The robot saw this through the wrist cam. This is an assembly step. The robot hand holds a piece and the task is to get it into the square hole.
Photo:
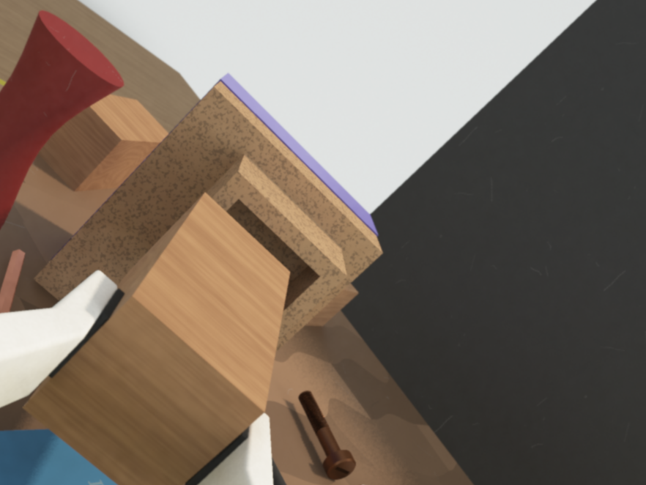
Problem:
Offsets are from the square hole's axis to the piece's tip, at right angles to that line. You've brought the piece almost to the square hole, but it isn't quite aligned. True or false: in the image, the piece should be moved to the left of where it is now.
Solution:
False

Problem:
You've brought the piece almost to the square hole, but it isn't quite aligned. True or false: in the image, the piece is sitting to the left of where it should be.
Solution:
True

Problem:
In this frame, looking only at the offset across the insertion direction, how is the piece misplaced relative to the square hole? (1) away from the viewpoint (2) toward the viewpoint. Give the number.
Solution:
2

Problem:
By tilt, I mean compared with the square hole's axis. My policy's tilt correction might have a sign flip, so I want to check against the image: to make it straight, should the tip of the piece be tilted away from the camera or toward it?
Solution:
The tip should be tilted away from the camera.

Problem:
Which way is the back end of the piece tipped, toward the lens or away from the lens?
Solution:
Away from the lens

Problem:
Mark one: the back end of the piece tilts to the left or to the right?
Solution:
left

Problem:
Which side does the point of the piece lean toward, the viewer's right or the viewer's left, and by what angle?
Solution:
The viewer's right, 3°

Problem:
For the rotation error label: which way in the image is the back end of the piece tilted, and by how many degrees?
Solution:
Left, 3°
